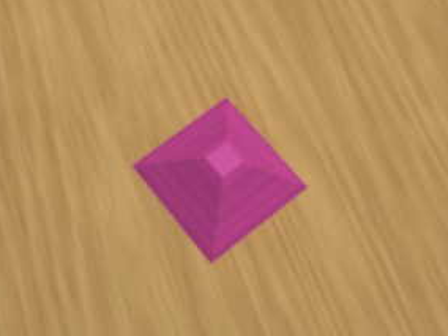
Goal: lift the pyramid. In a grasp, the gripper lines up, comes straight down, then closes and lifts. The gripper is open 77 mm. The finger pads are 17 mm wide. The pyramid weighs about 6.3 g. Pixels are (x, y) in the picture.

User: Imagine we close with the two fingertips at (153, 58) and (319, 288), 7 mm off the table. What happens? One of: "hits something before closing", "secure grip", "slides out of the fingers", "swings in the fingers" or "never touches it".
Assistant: slides out of the fingers
